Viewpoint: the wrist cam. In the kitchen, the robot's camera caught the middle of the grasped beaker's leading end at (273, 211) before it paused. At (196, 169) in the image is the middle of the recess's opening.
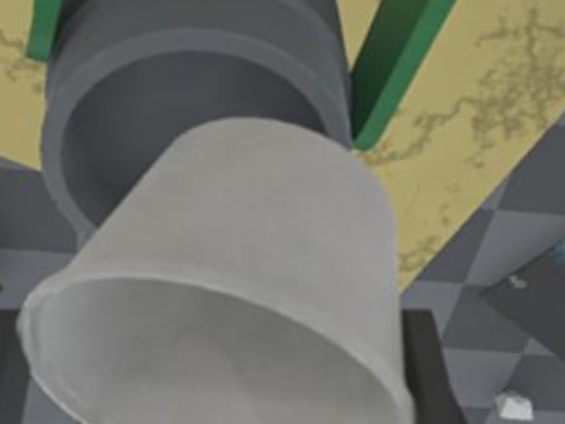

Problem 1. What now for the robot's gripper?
Swing the grasped beaker's rear end 16.2 deg right and 7.0 deg closer to the camera, pivoting on its leading end. Move the grasped beaker 0.0130 m left. Then slide it straight in.
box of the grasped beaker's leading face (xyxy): [158, 118, 394, 286]
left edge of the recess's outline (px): (61, 170)
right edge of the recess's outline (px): (331, 168)
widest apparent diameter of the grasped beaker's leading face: 244 px
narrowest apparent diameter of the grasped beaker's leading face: 158 px
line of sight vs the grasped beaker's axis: 50.4 deg
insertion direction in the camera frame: [0.00, -0.74, 0.67]
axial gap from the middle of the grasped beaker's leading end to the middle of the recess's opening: 0.0105 m
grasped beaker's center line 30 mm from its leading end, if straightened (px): (280, 352)
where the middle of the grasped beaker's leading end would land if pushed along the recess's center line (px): (270, 170)
